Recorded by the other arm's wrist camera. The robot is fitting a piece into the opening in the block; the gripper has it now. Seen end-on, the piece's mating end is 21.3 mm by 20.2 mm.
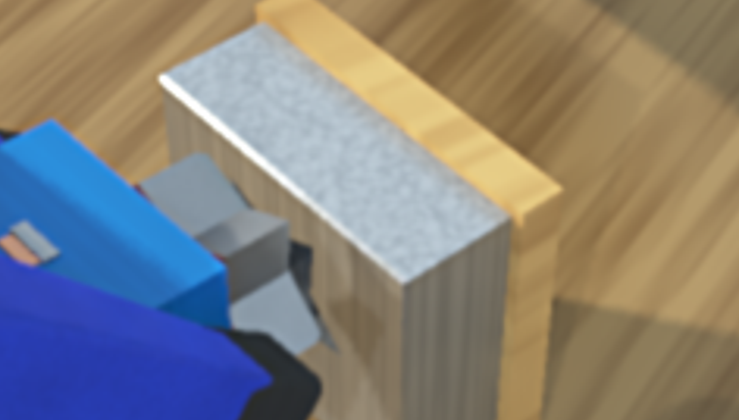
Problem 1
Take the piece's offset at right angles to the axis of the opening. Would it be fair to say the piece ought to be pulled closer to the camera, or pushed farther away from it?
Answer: pushed
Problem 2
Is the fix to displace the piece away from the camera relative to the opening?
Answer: Yes
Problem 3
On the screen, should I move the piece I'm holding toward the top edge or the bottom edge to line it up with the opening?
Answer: bottom
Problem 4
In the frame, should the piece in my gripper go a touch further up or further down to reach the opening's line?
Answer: down
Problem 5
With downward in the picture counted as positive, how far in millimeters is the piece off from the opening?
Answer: -2.9 mm
